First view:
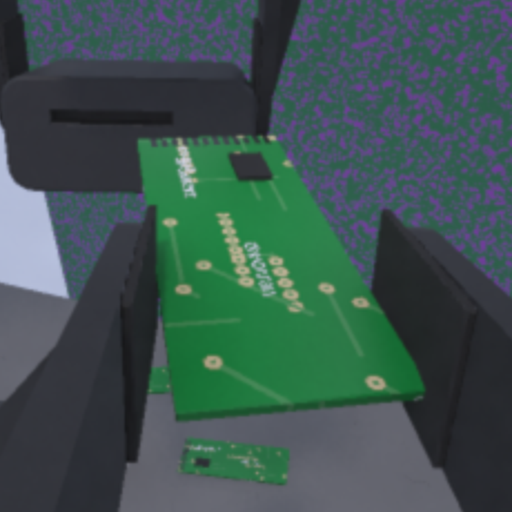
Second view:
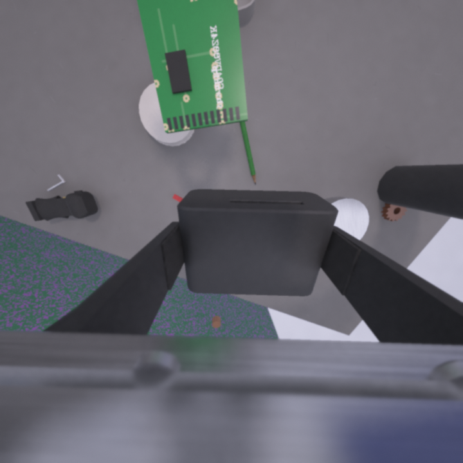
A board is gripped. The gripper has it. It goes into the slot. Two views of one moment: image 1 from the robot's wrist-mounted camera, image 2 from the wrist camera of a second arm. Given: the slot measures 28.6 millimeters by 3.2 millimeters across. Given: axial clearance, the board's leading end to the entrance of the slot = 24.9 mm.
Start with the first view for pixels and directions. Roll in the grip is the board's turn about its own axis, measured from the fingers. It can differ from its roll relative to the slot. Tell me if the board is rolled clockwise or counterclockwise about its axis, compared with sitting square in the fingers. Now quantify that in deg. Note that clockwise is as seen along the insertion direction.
1° clockwise
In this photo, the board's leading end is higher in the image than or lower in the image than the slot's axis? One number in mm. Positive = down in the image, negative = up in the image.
-0.2
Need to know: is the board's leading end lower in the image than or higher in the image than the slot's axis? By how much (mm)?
0.2 mm higher
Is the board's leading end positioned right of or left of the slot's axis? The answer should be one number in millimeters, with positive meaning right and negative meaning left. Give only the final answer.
22.4
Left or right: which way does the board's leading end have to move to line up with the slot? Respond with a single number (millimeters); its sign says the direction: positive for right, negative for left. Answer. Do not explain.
-22.4
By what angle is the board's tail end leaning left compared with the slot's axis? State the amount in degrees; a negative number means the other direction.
-9
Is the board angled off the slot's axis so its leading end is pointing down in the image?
No
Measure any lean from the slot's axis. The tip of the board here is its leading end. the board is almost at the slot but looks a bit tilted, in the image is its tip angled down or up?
its tip is angled up.
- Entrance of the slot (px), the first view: (111, 118)
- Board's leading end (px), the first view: (206, 140)
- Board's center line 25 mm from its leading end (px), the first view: (229, 202)
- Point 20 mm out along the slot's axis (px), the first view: (97, 136)
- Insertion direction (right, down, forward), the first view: [0.01, -0.38, 0.93]
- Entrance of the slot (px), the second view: (266, 202)
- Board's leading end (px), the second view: (206, 127)
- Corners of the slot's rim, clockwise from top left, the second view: (230, 199), (301, 201), (304, 204), (229, 202)
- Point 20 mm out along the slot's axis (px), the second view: (273, 145)
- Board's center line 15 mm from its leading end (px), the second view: (197, 71)
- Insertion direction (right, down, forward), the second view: [-0.02, 0.89, 0.46]
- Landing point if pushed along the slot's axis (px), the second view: (209, 200)
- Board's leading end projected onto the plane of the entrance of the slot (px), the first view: (206, 117)
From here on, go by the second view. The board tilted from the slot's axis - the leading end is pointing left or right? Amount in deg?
9° right
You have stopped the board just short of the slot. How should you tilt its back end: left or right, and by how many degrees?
Right, 9°
